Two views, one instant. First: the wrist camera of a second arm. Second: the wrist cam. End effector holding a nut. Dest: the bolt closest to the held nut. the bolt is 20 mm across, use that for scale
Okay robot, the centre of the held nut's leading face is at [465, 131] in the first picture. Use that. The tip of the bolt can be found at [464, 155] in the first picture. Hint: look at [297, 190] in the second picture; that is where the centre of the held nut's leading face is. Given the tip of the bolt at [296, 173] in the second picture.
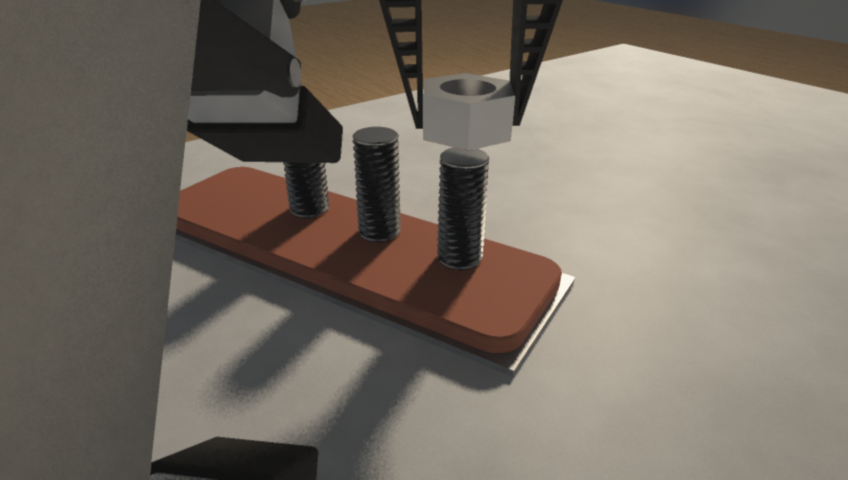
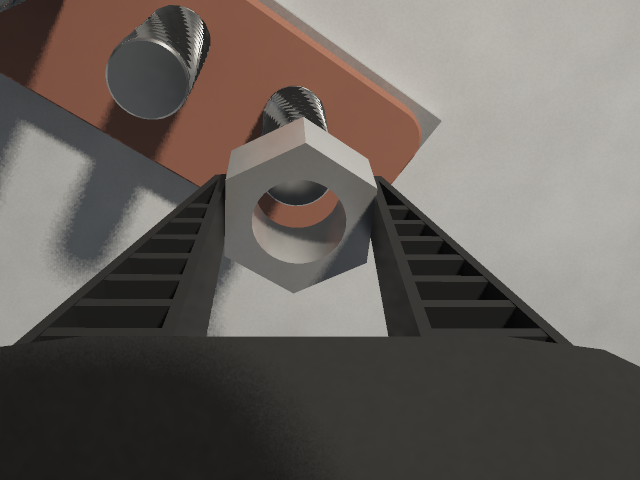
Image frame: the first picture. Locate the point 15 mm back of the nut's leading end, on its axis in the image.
[467, 92]
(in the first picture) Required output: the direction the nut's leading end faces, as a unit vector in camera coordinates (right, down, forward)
[-0.01, 0.84, 0.54]
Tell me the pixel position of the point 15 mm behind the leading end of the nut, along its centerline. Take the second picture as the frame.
[299, 218]
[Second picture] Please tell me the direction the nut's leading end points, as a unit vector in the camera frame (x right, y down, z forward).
[-0.05, -0.49, 0.87]
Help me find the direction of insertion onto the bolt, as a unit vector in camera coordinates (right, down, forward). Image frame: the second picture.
[-0.05, -0.49, 0.87]
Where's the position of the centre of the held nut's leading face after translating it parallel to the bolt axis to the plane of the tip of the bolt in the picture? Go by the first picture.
[464, 155]
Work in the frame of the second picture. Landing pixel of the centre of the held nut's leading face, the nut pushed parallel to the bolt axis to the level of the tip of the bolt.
[296, 174]
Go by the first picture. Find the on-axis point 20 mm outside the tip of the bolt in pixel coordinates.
[466, 104]
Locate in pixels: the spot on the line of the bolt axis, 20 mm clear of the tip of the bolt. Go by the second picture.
[298, 208]
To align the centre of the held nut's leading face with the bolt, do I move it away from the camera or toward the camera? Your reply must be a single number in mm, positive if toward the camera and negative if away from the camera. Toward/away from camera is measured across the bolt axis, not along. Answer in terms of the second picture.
0.3
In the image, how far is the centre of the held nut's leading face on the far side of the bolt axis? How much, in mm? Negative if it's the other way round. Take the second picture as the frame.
0.3
